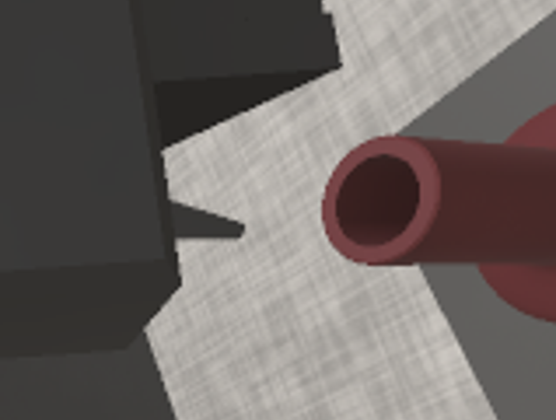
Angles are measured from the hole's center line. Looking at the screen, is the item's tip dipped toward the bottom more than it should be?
Yes
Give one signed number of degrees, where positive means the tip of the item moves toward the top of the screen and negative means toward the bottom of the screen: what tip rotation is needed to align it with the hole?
5
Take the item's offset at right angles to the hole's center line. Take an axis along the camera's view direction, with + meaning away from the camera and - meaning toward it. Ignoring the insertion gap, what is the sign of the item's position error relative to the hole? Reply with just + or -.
+
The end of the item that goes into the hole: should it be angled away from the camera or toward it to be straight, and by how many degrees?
Away from the camera, 5°
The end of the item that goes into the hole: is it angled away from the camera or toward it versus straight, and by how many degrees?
Toward the camera, 5°
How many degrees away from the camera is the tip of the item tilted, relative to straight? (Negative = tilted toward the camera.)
-5°
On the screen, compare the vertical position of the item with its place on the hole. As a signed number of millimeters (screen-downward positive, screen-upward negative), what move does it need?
-4.3 mm
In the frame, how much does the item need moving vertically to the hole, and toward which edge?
4.3 mm, toward the top edge
